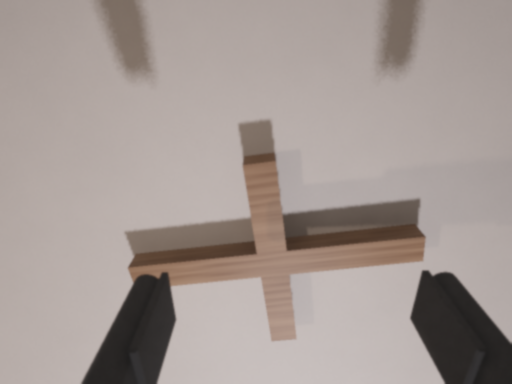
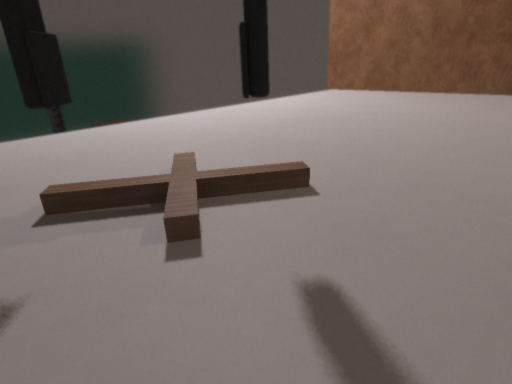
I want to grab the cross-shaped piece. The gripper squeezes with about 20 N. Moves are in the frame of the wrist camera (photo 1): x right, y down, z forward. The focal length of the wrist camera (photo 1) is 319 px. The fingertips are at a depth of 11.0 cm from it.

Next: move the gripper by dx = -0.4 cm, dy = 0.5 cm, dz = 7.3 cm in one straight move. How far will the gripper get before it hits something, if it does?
About 5.3 cm

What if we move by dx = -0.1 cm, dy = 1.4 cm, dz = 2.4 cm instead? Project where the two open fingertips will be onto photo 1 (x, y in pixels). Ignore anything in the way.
(185, 311) and (383, 310)

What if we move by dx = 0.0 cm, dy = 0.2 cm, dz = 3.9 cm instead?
(194, 273) and (373, 271)

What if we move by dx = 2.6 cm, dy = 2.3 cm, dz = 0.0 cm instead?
(248, 363) and (491, 363)
